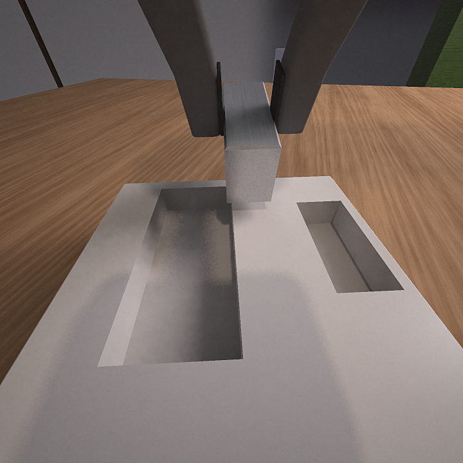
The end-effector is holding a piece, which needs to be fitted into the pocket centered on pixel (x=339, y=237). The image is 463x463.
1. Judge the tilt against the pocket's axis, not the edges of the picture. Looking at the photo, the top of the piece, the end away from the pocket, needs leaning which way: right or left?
left
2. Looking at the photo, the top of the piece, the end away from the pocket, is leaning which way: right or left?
right
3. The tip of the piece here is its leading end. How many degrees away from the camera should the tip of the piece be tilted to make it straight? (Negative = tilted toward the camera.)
-14°
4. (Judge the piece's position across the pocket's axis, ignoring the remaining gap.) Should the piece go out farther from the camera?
No
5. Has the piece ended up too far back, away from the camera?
Yes
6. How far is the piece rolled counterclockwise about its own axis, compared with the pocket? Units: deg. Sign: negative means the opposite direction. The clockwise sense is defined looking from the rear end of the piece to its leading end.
0
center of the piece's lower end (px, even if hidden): (244, 167)
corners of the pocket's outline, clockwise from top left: (296, 202), (340, 200), (404, 290), (336, 293)
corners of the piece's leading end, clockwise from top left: (225, 140), (257, 138), (268, 201), (228, 203)
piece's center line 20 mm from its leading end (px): (246, 119)
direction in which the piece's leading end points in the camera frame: [0.01, 0.55, 0.83]
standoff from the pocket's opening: 9.3 mm
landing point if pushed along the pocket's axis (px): (244, 187)
